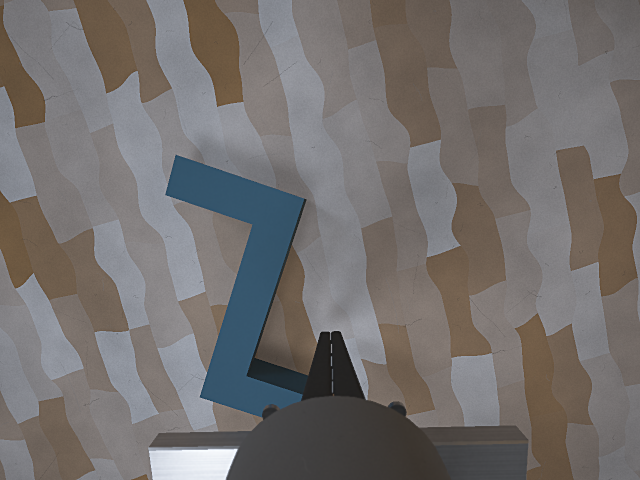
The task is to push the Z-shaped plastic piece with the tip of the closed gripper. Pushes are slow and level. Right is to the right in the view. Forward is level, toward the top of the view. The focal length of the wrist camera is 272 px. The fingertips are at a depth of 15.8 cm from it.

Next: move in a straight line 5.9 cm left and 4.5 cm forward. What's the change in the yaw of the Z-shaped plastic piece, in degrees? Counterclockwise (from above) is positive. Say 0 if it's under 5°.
15

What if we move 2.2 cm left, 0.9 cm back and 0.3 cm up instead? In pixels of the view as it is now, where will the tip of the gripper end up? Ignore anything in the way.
(292, 354)

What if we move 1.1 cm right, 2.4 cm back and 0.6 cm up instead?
(350, 383)

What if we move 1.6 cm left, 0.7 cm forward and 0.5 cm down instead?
(303, 322)
